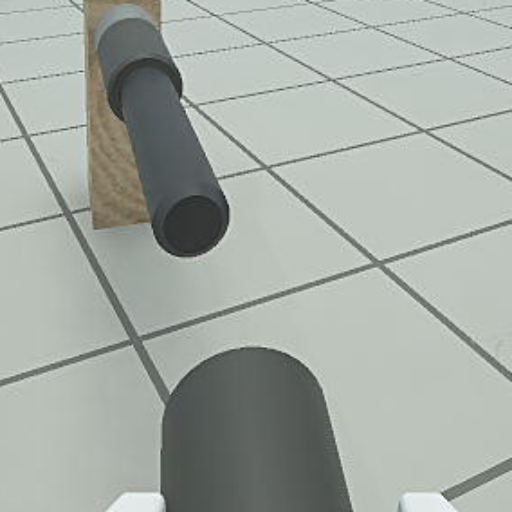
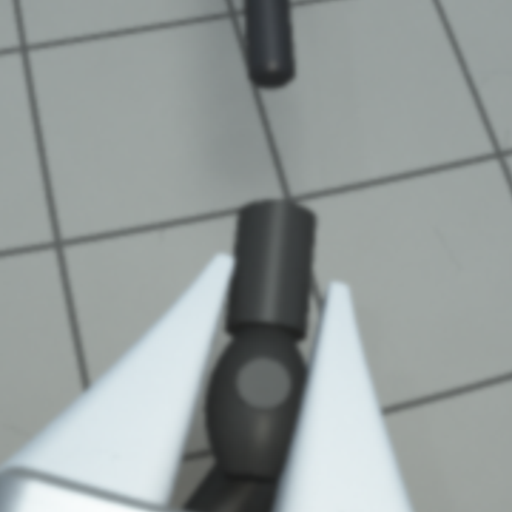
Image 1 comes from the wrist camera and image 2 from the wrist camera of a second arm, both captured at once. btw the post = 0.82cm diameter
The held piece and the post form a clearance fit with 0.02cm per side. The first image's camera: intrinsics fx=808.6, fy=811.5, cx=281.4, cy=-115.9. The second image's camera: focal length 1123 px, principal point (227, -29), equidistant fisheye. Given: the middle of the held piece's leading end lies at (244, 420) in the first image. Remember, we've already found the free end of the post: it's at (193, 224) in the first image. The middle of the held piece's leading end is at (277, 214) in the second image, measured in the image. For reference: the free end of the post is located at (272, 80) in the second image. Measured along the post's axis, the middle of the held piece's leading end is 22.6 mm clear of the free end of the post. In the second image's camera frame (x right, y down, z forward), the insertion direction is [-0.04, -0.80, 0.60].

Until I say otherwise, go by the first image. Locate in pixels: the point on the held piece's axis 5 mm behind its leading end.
(251, 475)

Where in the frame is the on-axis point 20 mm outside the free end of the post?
(237, 346)

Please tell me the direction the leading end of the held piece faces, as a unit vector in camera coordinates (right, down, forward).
[-0.14, -0.13, 0.98]

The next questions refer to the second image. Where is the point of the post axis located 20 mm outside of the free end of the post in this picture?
(279, 188)

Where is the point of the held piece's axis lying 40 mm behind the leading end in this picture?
(251, 462)

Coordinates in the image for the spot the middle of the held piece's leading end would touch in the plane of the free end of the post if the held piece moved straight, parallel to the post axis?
(269, 93)

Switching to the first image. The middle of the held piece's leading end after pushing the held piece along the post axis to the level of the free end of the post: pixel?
(193, 263)

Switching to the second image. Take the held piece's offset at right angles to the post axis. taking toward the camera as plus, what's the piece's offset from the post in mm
-4.2 mm

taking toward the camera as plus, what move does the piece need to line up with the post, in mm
+4.2 mm

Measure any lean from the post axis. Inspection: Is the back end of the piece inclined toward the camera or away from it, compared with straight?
The back end is inclined 2° away from the camera.

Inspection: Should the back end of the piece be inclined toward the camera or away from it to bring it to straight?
The back end should be inclined 2° toward the camera.

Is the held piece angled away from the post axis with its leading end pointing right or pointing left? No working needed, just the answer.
Right

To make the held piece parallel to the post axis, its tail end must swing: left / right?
Right

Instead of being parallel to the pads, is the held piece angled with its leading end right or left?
Left
